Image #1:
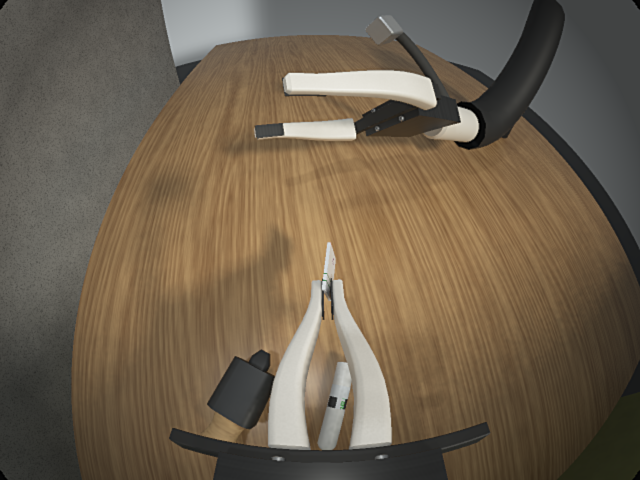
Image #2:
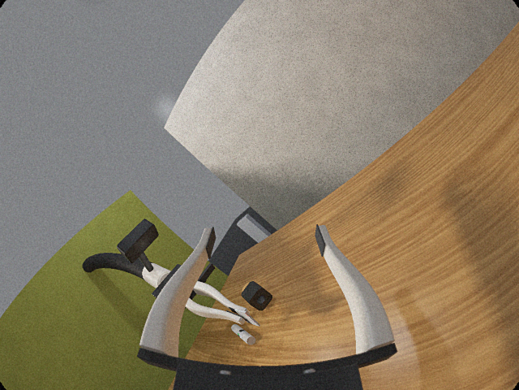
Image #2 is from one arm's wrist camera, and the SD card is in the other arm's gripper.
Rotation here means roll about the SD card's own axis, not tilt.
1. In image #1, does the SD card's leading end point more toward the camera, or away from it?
away
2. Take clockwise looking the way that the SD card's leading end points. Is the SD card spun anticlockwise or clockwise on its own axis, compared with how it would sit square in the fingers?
anticlockwise
